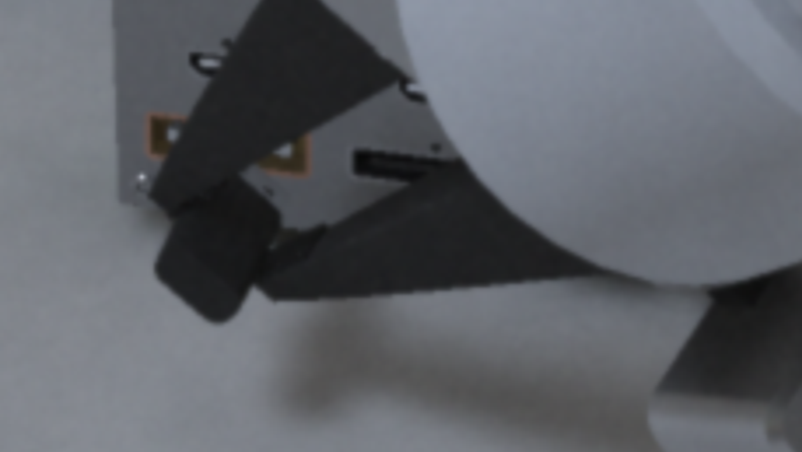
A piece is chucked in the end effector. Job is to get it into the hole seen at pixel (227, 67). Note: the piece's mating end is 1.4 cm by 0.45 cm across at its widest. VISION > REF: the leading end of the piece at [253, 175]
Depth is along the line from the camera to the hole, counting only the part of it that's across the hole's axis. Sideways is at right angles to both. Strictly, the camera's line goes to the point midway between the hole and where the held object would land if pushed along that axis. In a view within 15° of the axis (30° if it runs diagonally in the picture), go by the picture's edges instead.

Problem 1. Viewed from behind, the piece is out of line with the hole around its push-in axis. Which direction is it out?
Clockwise
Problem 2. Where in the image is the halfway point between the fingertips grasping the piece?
[218, 236]
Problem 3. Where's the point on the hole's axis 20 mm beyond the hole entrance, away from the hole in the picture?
[197, 119]
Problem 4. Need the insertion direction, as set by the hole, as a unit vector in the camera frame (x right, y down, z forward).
[0.33, -0.53, 0.78]
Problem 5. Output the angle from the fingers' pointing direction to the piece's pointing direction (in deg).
58
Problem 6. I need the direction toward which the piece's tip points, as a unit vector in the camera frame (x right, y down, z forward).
[0.31, -0.52, 0.79]
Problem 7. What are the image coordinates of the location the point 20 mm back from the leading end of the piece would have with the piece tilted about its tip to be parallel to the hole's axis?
[222, 234]
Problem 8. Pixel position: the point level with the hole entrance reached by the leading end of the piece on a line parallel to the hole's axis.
[300, 87]
